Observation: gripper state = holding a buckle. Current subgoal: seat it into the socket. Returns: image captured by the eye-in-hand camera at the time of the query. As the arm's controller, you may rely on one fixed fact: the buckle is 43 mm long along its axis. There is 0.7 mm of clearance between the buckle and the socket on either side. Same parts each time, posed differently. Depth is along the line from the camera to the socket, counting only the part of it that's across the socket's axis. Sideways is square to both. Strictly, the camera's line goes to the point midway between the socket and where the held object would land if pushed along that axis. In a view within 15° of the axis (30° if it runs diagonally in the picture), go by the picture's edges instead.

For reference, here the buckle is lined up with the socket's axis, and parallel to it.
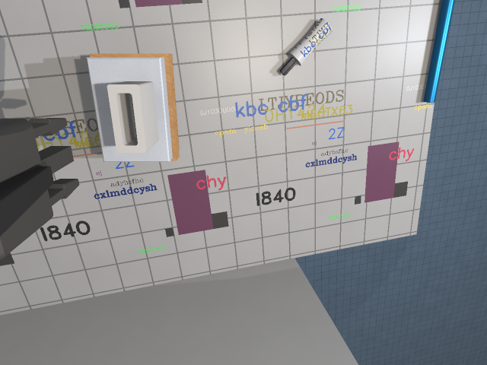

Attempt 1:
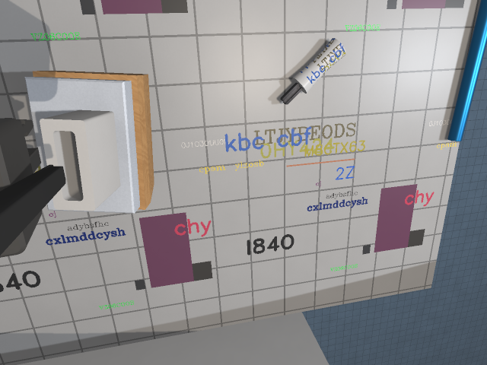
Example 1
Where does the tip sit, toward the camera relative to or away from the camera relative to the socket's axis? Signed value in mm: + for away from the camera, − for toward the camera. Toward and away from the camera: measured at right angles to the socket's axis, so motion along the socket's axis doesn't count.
+2
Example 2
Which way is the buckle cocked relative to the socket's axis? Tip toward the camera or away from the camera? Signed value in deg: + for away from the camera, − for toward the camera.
+20
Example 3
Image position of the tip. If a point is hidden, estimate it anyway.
(28, 155)
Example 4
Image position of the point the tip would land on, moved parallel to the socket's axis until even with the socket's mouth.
(49, 147)
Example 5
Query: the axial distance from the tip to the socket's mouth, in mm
13 mm

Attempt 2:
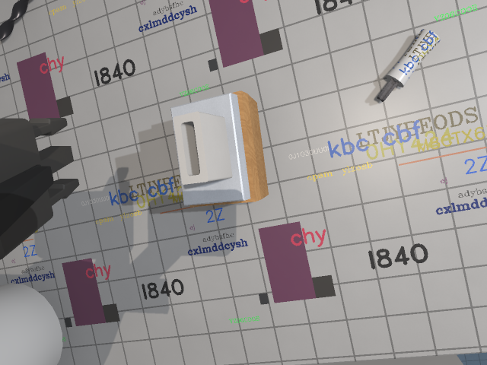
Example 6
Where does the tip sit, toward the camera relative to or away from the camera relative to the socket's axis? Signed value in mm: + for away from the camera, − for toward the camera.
+8
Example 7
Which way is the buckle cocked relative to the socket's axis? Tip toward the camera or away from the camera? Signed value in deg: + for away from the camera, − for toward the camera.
+24
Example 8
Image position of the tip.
(63, 153)
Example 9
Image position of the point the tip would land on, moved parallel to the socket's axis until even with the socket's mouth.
(178, 153)
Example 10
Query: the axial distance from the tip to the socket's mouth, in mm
67 mm

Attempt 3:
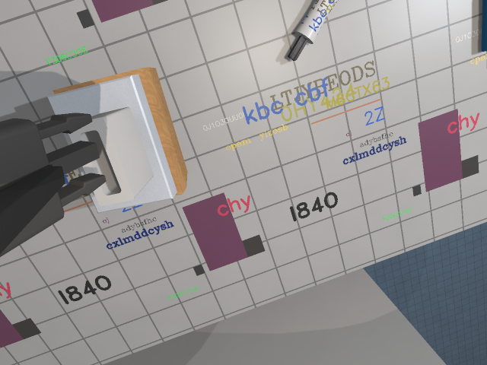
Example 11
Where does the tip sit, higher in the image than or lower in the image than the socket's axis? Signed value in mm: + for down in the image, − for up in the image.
-13
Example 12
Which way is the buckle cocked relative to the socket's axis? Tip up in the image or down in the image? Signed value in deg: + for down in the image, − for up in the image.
-5
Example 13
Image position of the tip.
(91, 148)
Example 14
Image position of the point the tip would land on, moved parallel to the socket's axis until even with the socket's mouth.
(116, 134)
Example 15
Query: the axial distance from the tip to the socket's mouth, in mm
22 mm

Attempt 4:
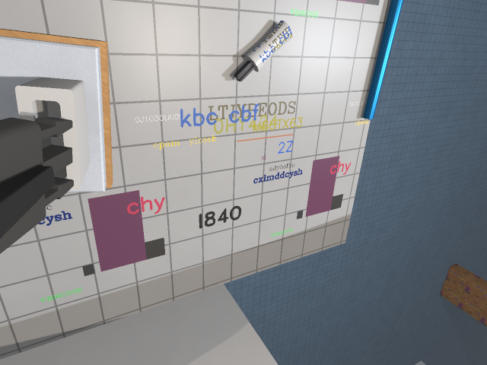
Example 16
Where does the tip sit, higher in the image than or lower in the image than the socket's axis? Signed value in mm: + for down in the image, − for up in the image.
+3
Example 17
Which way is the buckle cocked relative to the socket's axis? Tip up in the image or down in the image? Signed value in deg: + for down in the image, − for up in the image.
+3
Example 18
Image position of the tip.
(63, 153)
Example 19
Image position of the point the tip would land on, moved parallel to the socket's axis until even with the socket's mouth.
(64, 150)
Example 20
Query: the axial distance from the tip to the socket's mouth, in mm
3 mm

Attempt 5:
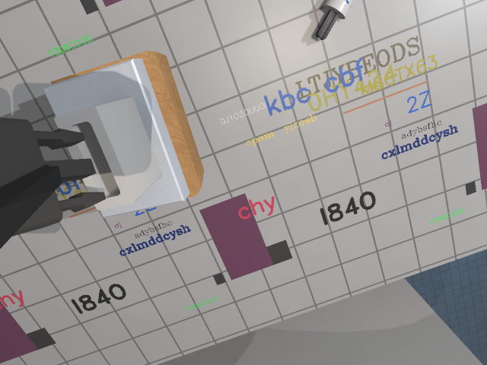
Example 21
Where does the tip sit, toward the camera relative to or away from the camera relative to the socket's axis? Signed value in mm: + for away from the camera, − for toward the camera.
+2
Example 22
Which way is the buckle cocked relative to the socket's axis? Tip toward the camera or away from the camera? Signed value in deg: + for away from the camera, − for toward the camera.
-2
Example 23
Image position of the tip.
(87, 168)
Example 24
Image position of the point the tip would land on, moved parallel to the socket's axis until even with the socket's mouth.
(93, 165)
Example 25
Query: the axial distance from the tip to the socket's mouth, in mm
4 mm

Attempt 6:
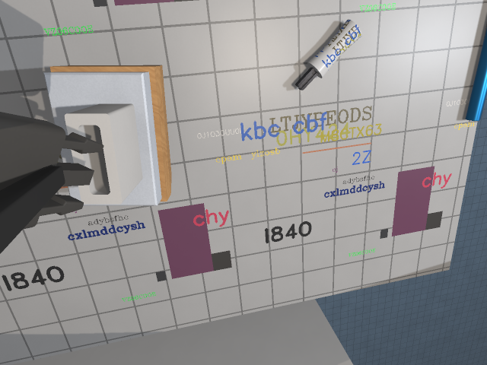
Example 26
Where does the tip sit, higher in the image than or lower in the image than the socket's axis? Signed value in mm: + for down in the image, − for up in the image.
0
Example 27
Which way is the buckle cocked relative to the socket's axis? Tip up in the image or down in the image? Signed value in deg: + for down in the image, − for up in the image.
+19
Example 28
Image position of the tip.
(84, 174)
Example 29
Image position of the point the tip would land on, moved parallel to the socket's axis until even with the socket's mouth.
(100, 162)
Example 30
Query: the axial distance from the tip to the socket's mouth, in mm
14 mm

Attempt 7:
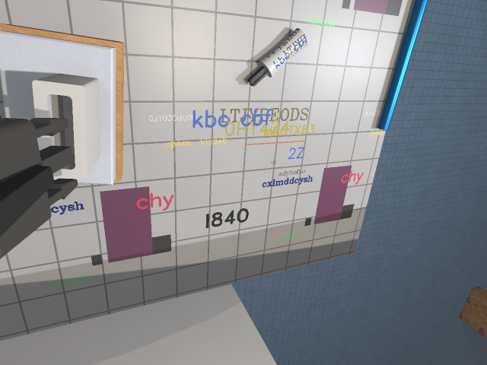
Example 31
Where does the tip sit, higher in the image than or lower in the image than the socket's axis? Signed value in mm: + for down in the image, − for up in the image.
+4
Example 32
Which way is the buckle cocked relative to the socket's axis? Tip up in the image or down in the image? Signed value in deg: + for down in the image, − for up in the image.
+2
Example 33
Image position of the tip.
(63, 153)
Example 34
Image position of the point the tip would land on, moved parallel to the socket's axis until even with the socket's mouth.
(72, 143)
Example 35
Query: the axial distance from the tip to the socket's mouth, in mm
12 mm
